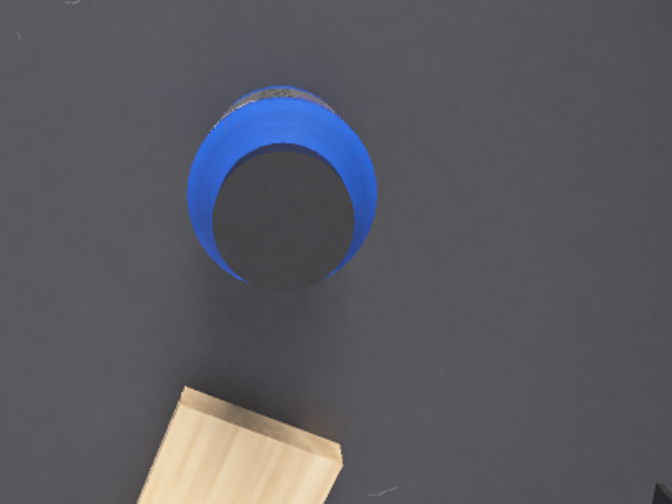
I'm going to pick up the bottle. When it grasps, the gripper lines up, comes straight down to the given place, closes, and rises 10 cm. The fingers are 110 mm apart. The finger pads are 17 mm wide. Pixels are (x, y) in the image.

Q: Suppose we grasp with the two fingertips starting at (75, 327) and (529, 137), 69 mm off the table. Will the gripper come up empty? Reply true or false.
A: false
